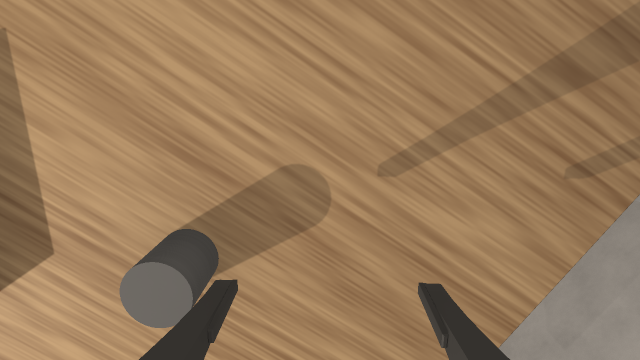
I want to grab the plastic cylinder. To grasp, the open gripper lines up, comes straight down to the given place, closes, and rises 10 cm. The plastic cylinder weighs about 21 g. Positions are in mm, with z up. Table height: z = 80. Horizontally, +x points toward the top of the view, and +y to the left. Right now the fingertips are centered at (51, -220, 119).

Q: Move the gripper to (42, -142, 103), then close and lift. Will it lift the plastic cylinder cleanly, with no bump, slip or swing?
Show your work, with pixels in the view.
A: Open fingertips: (70, 280) and (225, 282)
Their height above the table: 23 mm
Way in: clear.
The fingers overlap it by 13 mm from their tips.
Width at the pads: 28 mm
Once gripped, the pads press on it head-on.
Weight: about 21 g
Center of mass: (174, 274), 1 mm horizontally from the middle of where it's gripped
The pads can hold that.
Answer: Yes

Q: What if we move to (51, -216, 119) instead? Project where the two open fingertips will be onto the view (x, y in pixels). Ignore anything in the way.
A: (227, 284) and (407, 287)

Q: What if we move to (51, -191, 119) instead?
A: (164, 283) and (342, 286)

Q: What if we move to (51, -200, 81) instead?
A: (216, 243) and (357, 245)

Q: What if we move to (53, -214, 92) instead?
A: (238, 247) and (390, 250)

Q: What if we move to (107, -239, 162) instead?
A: (266, 158) and (564, 161)
